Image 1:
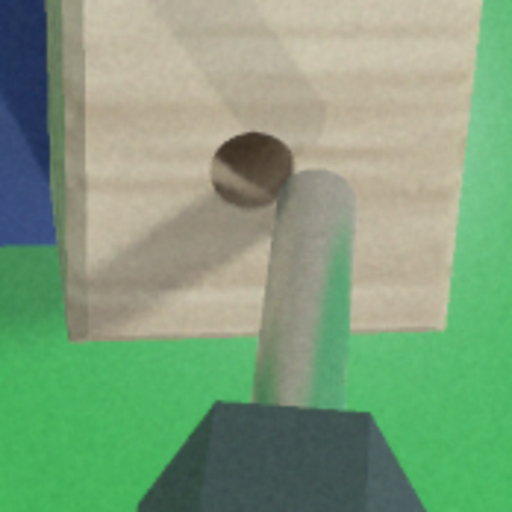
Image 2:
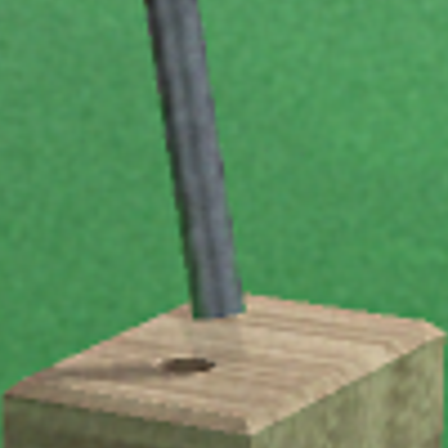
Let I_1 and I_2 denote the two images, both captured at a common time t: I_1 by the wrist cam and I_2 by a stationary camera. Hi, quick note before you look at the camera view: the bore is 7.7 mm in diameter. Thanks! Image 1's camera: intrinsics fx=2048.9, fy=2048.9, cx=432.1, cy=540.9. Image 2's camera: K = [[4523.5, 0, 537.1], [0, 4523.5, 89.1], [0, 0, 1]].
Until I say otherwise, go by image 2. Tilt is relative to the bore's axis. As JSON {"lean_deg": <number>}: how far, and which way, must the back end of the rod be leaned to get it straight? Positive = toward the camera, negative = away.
{"lean_deg": 7.1}

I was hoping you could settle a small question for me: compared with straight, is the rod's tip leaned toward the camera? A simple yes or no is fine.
Yes

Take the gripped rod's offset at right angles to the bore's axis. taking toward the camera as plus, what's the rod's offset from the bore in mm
+1.8 mm

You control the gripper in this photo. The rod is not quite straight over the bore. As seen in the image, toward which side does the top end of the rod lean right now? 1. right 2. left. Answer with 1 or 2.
2

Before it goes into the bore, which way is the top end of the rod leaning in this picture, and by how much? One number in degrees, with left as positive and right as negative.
9.4°

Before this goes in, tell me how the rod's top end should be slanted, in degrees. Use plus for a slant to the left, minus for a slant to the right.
-9.4°

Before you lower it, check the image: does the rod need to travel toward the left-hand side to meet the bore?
Yes

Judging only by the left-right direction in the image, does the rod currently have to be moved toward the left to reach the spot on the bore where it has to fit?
Yes
